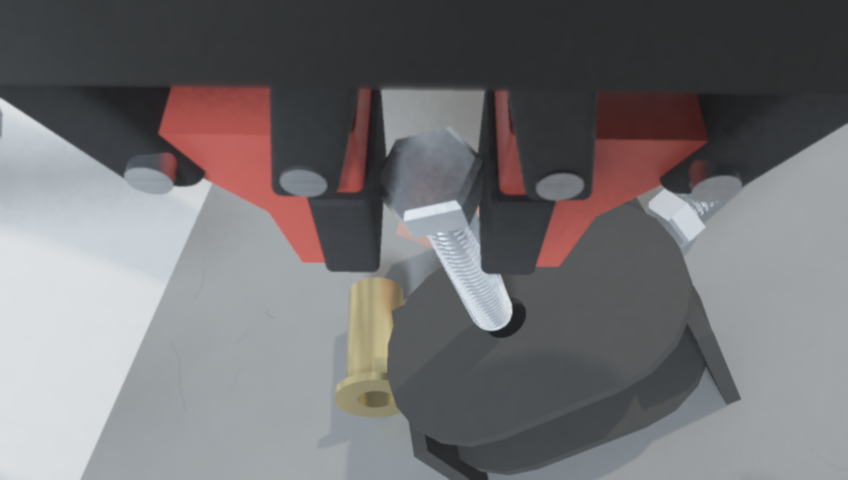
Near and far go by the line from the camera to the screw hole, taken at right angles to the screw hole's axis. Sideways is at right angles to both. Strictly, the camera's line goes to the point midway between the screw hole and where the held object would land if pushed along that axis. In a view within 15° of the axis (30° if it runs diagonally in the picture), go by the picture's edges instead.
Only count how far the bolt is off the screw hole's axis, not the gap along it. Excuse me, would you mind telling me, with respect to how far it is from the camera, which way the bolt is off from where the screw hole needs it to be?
Too near the camera

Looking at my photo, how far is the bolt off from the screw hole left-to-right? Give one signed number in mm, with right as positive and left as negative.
-1.2 mm

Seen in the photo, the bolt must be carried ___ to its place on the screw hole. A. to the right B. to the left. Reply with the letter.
A

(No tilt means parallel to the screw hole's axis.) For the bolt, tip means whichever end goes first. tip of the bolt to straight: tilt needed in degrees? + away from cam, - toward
-17°

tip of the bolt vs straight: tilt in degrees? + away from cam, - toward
+17°

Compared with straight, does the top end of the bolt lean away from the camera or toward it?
toward

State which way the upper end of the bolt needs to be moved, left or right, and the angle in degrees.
Left, 6 degrees

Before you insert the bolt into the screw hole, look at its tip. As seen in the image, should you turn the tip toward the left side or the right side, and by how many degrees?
The right side, 6 degrees
